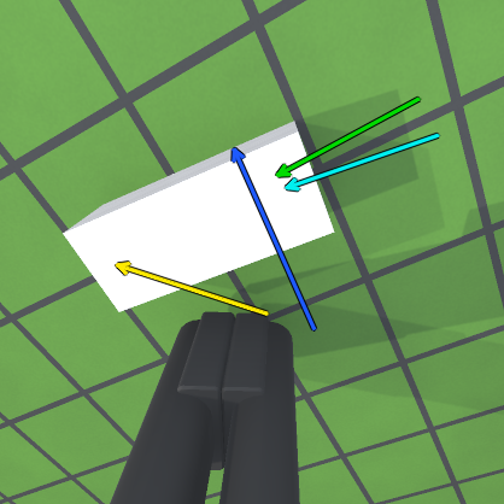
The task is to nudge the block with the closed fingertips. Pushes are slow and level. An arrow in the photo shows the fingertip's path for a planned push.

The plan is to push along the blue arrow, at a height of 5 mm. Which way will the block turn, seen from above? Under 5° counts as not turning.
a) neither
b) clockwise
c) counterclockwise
c
